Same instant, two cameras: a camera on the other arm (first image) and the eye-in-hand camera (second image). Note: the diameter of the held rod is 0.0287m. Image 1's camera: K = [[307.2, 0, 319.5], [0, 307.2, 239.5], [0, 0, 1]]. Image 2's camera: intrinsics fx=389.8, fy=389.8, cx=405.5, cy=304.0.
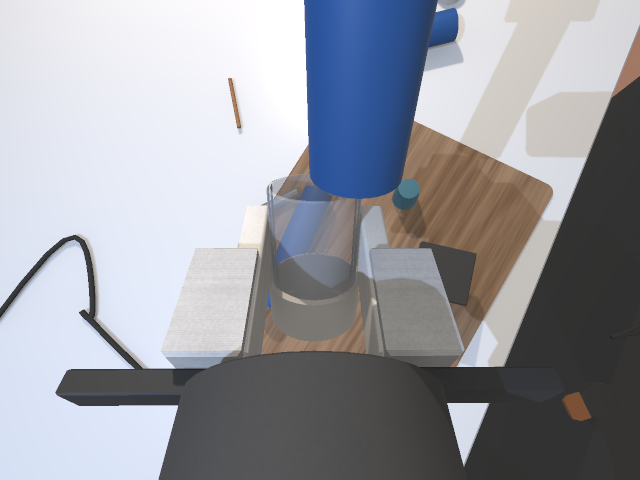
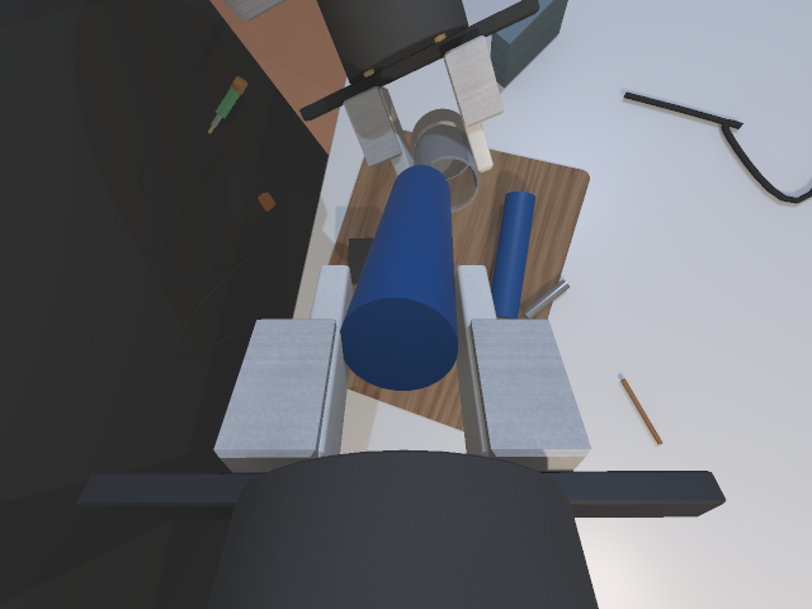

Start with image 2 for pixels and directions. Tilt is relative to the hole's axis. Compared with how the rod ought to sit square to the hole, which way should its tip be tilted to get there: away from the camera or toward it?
Toward it

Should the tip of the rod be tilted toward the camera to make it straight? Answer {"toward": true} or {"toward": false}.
{"toward": true}

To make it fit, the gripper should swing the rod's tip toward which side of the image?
Left

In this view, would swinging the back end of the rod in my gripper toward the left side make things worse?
Yes

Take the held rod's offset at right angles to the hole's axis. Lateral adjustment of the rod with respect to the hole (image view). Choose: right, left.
Right

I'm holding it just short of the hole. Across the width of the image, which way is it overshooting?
To the left.

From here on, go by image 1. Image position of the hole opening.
(314, 185)

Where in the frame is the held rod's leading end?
(355, 172)

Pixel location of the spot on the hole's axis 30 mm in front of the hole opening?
(314, 84)

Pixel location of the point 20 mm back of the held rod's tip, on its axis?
(360, 106)

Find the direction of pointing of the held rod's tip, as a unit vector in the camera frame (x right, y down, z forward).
[0.00, 0.74, 0.67]

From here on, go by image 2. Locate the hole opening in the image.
(447, 186)

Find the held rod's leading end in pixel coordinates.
(420, 195)

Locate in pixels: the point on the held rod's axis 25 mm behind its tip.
(418, 213)

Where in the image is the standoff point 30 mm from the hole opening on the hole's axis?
(452, 222)

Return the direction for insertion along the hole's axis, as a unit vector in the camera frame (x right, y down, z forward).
[-0.01, -0.74, 0.68]

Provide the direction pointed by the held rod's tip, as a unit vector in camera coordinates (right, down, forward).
[0.08, -0.55, 0.83]

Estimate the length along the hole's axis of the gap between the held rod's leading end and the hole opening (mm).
5.7

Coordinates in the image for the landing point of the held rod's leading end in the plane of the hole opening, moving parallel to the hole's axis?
(420, 189)

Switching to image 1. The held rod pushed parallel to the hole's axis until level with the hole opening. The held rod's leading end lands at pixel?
(354, 190)

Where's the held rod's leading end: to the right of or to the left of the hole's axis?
Right

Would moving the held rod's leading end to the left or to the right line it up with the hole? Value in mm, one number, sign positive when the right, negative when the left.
-13.1
